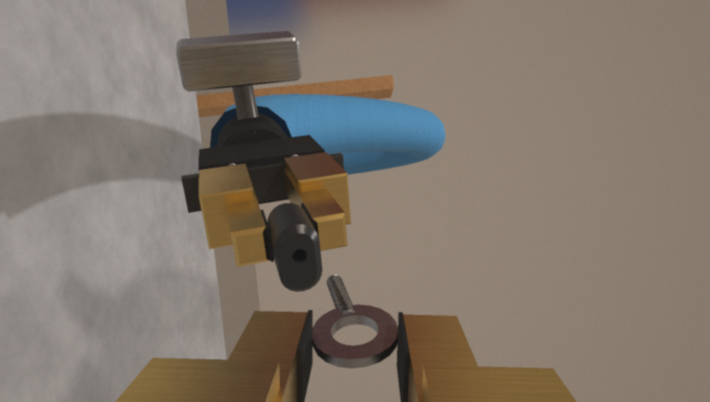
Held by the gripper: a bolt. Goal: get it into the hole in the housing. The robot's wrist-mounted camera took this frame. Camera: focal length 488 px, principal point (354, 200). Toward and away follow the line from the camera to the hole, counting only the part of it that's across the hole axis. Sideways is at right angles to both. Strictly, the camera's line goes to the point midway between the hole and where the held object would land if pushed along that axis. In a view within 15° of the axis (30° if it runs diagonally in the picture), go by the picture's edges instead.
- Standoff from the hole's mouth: 27.7 mm

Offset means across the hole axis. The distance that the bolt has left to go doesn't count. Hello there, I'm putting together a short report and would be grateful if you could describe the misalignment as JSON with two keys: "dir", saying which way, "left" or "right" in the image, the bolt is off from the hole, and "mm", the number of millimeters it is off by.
{"dir": "right", "mm": 6.8}

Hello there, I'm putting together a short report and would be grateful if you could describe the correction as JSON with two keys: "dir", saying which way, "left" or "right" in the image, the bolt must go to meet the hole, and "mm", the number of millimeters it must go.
{"dir": "left", "mm": 6.8}
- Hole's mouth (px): (299, 256)
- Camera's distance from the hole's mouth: 17.8 cm

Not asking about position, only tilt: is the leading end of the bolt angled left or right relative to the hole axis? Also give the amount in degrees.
Right, 3°

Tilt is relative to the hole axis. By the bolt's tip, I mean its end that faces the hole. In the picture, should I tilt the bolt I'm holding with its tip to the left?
Yes
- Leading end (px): (334, 281)
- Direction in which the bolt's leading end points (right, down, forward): [-0.24, -0.36, 0.90]
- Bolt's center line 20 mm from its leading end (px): (348, 318)

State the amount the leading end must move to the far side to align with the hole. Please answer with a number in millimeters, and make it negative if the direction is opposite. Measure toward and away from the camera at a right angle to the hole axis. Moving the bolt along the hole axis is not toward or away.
1.2

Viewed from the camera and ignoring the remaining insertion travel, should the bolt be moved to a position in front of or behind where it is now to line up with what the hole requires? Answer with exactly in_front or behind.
behind
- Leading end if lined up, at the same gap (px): (315, 293)
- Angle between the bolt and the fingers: 19°
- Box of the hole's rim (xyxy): [292, 249, 307, 262]

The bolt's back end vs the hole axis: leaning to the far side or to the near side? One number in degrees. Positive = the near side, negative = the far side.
-1
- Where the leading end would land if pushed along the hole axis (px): (315, 245)
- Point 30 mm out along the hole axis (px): (317, 297)
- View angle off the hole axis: 27°
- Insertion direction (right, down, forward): [-0.28, -0.32, 0.90]
